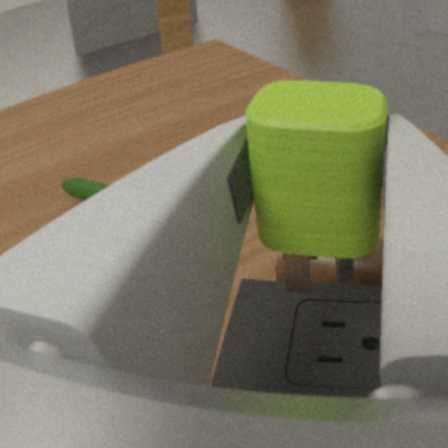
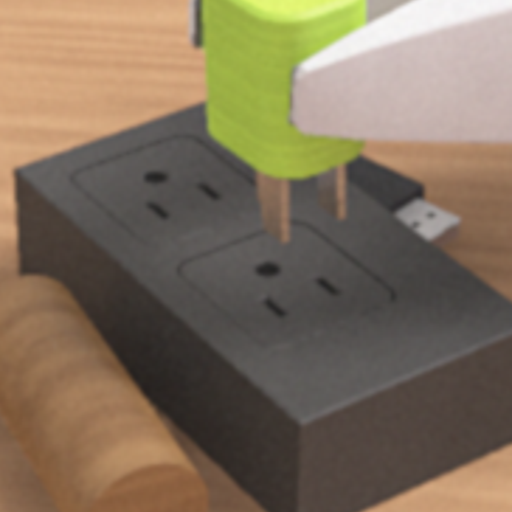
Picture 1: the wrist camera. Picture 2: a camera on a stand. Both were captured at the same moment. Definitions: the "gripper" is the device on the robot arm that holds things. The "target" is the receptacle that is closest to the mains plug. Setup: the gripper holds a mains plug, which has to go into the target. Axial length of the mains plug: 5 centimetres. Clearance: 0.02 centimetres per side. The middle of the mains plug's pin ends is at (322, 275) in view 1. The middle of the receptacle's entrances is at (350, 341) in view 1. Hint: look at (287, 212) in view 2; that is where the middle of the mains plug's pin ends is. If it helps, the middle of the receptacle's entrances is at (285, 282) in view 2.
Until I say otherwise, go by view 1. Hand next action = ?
Tilt the mains plug's back end 2° left, pivoting on its bottom. Move the mains plug 0.0061 m right and 0.0057 m to the near side. Then push it straight in.
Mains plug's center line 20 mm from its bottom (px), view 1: (319, 215)
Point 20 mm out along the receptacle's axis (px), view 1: (347, 295)
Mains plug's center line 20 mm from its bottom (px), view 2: (285, 121)
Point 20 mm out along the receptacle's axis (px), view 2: (286, 197)
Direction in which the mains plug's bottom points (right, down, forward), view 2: [0.09, 0.85, 0.53]
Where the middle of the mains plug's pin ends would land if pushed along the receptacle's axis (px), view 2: (285, 307)
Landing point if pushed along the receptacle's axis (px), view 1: (327, 327)
